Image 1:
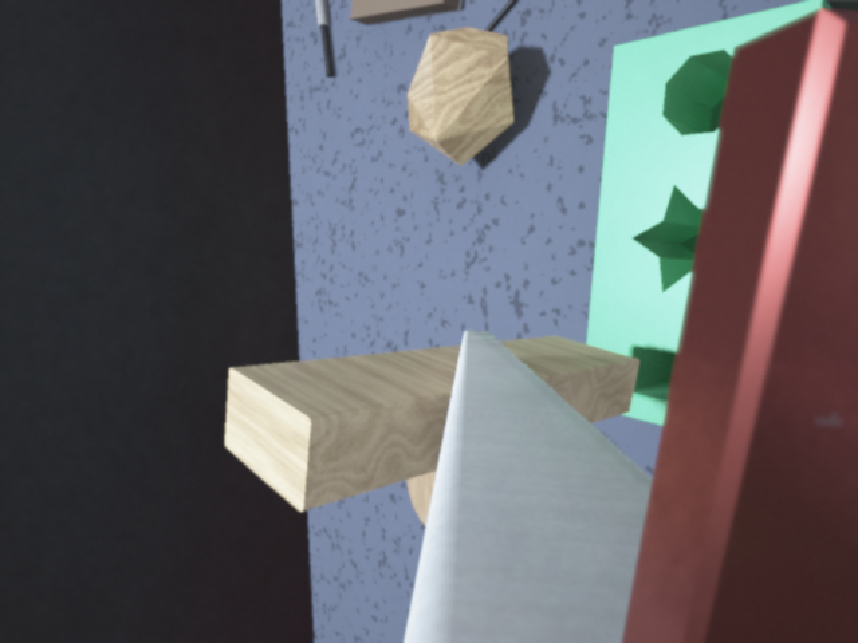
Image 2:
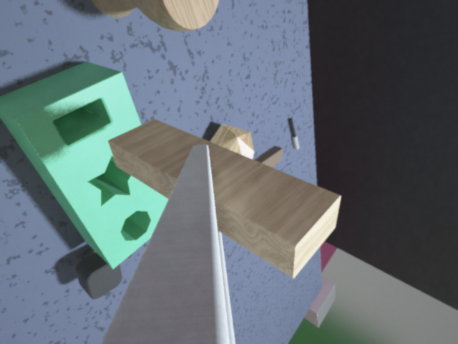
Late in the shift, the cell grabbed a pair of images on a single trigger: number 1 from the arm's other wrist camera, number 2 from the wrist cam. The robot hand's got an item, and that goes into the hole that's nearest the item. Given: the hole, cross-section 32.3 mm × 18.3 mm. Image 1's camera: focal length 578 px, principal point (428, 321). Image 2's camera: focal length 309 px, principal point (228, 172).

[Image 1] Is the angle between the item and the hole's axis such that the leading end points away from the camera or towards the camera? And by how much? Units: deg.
0.0°

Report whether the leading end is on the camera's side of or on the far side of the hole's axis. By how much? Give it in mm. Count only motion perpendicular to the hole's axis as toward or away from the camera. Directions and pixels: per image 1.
Far side, 5.3 mm

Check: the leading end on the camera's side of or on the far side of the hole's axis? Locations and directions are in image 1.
Far side

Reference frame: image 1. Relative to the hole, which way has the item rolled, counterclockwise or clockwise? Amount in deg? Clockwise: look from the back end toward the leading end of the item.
Clockwise, 5.4°

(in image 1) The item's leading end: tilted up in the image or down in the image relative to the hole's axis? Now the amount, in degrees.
0.0°

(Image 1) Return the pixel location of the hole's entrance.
(670, 377)

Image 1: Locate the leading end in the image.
(590, 372)

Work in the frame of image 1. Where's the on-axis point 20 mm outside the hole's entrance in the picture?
(644, 383)

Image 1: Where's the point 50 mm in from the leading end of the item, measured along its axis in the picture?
(488, 391)

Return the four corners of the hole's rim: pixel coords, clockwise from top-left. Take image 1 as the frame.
(631, 345), (719, 360), (713, 412), (626, 392)

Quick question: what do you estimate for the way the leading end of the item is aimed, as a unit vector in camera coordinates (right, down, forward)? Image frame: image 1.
[0.73, -0.04, 0.69]

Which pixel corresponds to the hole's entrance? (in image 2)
(85, 122)

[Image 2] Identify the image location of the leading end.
(136, 142)

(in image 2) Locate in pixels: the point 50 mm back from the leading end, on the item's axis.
(195, 172)

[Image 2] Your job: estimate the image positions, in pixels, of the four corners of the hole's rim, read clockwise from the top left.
(53, 121), (101, 97), (112, 122), (67, 146)

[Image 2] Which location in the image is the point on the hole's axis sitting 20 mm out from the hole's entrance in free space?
(101, 130)

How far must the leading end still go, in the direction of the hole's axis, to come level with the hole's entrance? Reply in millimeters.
42.8 mm

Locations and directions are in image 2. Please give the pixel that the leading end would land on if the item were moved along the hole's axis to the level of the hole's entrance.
(99, 123)

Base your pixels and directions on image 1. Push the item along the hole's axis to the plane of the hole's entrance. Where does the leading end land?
(651, 360)

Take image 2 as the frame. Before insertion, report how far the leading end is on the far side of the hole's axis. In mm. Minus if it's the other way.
8.4

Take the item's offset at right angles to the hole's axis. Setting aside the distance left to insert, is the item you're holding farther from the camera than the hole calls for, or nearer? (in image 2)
Farther
